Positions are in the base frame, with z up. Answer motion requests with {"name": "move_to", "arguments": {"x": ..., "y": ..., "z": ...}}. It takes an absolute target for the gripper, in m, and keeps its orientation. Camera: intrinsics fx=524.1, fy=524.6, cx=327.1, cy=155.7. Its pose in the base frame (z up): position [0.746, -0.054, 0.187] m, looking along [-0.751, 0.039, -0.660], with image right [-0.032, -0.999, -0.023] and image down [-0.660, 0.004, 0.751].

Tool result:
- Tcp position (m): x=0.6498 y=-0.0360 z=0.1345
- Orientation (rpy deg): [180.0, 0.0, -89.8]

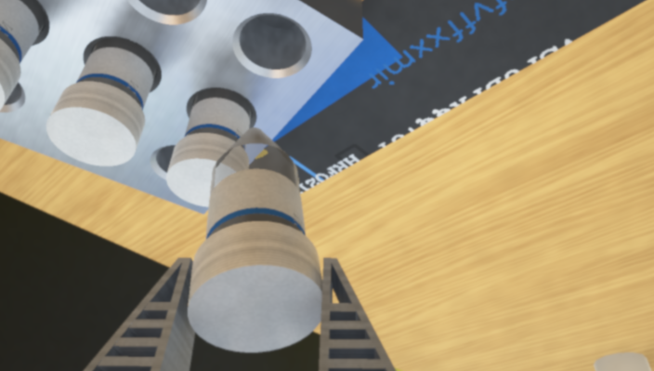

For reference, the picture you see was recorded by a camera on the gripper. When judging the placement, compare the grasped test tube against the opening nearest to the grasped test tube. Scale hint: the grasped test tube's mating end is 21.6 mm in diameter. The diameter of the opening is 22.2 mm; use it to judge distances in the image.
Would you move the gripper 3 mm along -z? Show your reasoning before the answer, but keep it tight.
Now at x=0.6498 y=-0.0360 z=0.1345
Move by x=0.0000 y=0.0000 z=-0.0030
x: 0.6498 + 0.0000 = 0.6498
y: -0.0360 + 0.0000 = -0.0360
z: 0.1345 - 0.0030 = 0.1315
=> {"name": "move_to", "arguments": {"x": 0.6498, "y": -0.0360, "z": 0.1315}}
